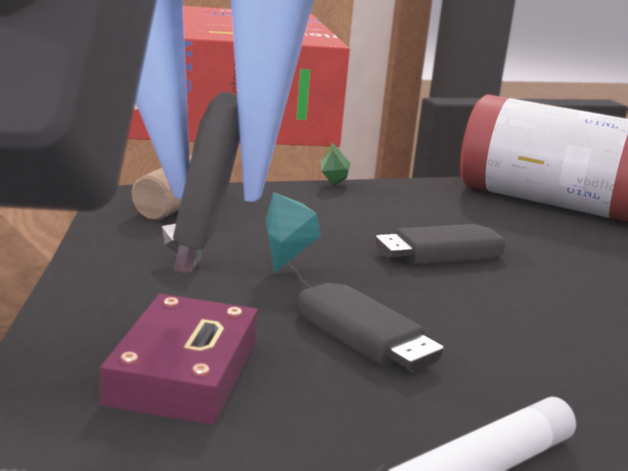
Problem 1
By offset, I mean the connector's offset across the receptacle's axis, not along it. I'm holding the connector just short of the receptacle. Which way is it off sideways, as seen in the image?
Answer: Left.
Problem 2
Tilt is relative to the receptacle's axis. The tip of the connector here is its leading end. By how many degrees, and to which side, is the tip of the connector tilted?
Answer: 10° to the left
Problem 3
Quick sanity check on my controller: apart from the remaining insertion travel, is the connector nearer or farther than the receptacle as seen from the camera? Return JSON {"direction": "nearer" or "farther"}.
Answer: {"direction": "farther"}
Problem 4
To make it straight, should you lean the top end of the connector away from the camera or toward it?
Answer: away
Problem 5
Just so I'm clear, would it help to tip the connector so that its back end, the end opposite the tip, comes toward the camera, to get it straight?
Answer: No
